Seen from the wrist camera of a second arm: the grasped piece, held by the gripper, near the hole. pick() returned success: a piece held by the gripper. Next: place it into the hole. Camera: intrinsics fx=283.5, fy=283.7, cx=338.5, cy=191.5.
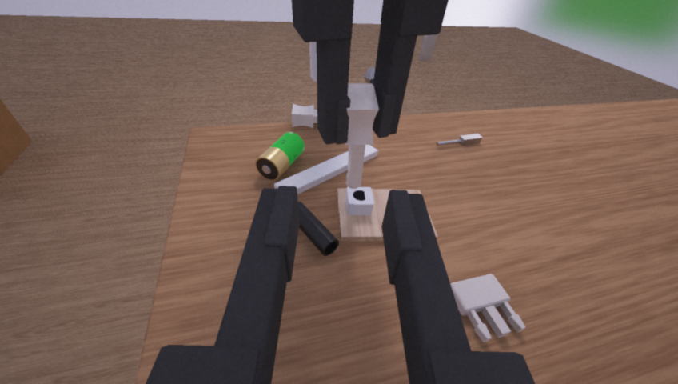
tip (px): (353, 183)
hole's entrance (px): (360, 195)
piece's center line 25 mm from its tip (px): (355, 161)
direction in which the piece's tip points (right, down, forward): [-0.01, 0.62, 0.78]
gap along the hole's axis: 14.0 mm
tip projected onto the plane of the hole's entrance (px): (351, 196)
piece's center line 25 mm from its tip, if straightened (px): (357, 158)

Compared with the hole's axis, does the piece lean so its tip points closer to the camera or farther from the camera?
farther

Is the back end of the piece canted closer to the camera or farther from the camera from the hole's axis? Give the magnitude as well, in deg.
9° closer

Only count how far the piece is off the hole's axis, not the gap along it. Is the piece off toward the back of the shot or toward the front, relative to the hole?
Toward the front

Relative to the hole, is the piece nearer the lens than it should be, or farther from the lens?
Nearer

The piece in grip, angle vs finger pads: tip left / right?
right

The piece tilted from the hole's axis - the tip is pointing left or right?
right

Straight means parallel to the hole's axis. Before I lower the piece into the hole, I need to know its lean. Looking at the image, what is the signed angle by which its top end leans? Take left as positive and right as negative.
2°
